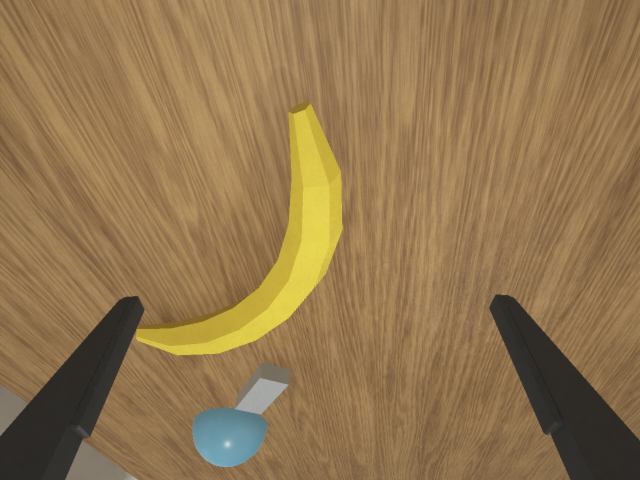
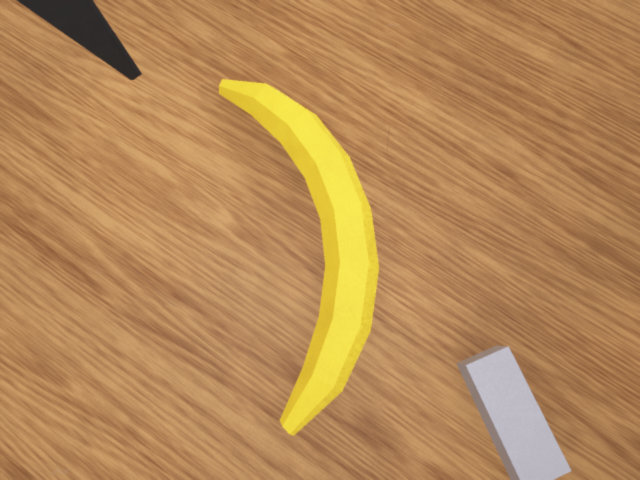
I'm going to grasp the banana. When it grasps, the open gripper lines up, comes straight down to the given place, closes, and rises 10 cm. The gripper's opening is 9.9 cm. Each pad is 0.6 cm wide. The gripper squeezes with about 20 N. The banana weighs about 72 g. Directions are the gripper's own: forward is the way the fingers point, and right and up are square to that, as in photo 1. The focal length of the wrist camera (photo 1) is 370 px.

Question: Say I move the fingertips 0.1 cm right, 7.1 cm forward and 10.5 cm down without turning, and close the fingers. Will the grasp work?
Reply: No

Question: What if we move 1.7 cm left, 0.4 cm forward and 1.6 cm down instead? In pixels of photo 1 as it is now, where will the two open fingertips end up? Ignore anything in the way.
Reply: (108, 324) and (420, 323)

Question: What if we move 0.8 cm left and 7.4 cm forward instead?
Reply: (182, 167) and (411, 166)

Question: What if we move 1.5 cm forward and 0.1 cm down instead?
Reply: (159, 267) and (473, 266)

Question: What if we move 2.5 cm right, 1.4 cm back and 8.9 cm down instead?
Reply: (258, 465) and (495, 463)
